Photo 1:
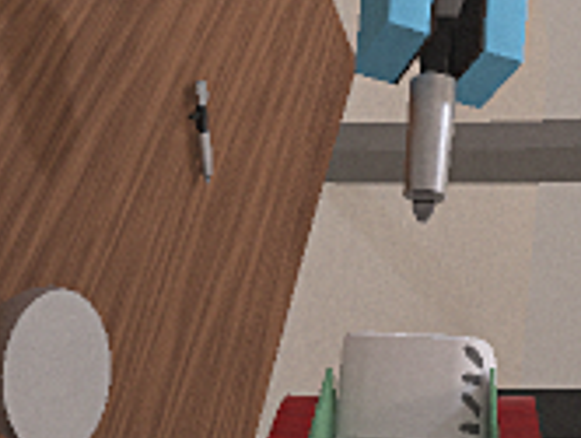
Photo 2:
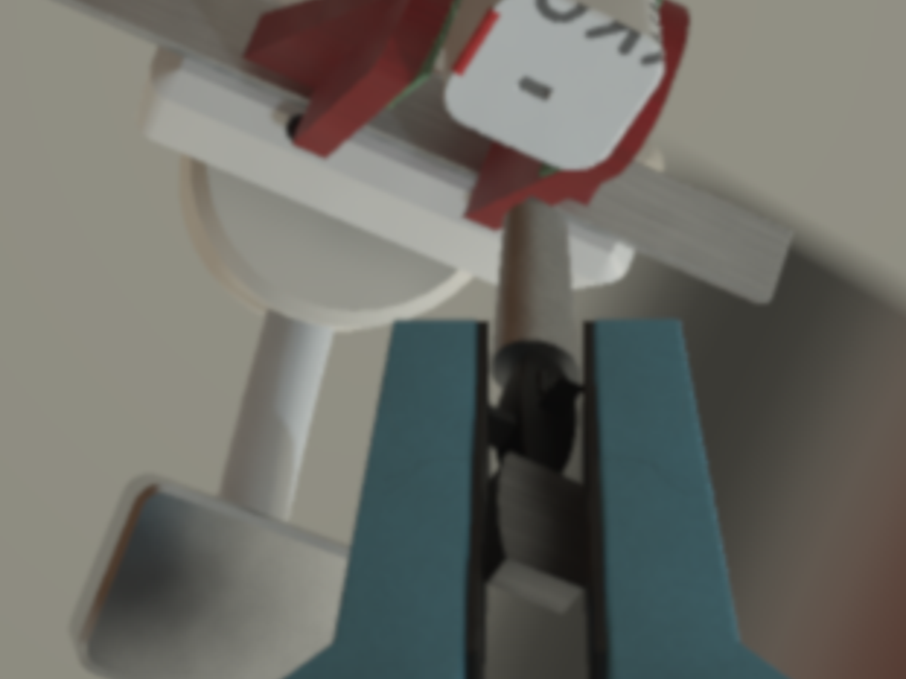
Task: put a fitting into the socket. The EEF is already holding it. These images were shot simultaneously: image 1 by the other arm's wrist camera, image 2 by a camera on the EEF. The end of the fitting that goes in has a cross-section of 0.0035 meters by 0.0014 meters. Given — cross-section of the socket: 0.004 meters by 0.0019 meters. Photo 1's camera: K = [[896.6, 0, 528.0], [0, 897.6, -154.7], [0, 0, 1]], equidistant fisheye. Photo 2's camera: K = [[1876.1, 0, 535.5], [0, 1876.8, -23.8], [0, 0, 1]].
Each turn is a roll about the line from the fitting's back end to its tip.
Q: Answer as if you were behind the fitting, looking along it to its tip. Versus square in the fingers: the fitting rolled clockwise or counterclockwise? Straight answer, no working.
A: Clockwise

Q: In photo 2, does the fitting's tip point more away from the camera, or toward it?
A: Away

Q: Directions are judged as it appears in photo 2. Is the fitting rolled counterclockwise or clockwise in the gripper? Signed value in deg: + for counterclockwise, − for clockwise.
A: -29

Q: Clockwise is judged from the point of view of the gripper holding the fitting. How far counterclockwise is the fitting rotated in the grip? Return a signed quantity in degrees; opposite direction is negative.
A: -29

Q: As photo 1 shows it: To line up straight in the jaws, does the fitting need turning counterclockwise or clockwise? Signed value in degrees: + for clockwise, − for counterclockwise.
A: 29
